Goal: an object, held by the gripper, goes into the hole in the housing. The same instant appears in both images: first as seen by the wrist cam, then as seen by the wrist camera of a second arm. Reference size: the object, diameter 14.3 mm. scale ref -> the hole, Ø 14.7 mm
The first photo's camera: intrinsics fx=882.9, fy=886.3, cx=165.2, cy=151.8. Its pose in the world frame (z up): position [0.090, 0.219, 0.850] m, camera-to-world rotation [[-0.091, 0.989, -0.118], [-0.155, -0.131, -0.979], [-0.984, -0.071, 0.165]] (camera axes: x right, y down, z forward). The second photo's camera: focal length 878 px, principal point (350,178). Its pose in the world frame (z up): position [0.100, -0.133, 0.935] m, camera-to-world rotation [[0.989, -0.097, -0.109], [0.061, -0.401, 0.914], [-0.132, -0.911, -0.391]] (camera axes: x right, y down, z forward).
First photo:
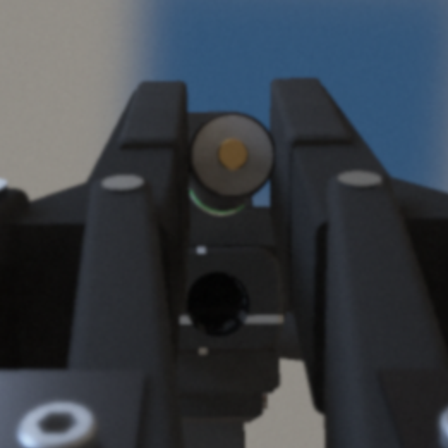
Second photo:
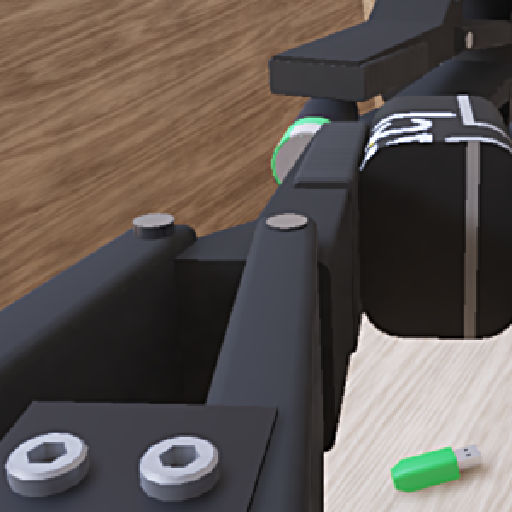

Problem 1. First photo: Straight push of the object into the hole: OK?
Not yet. Move the object 26.6 mm toward the bottom of the picture. Then slide it straight in.
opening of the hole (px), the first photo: (217,304)
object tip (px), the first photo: (220,182)
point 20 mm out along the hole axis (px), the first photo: (221,308)
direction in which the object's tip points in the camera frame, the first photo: [0.02, 0.12, 0.99]
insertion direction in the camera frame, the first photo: [0.02, 0.12, 0.99]
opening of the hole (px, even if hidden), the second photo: (441,178)
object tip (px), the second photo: (307,166)
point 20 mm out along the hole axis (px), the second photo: (439,151)
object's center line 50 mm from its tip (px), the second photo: (331,114)
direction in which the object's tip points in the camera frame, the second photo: [-0.08, 0.28, -0.96]
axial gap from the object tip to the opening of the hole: 11.3 mm
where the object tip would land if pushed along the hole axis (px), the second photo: (299,182)
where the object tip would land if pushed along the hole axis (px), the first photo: (218,186)
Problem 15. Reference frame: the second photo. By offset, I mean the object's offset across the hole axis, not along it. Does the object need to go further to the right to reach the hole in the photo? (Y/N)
Y
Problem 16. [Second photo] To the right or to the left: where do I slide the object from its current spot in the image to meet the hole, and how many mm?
To the right, 25.9 mm
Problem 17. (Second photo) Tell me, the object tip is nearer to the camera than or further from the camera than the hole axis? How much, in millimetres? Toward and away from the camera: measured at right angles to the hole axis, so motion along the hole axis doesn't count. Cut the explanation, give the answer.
further, 6.2 mm
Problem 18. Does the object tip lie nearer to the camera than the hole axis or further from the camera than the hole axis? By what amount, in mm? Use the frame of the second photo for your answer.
further, 6.2 mm
